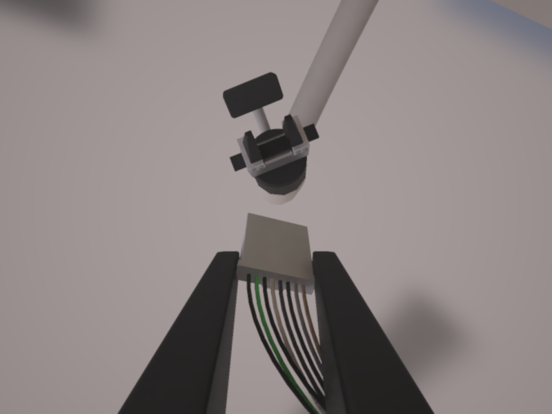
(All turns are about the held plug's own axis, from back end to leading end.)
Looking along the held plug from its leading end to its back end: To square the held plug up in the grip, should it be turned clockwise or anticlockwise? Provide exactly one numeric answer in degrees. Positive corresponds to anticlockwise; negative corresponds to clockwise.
-16

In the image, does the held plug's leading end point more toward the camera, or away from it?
away

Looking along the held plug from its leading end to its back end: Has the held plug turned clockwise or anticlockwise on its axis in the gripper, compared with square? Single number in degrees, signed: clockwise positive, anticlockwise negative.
-16

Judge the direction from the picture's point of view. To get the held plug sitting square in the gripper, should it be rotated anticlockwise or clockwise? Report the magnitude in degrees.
anticlockwise, 16 deg
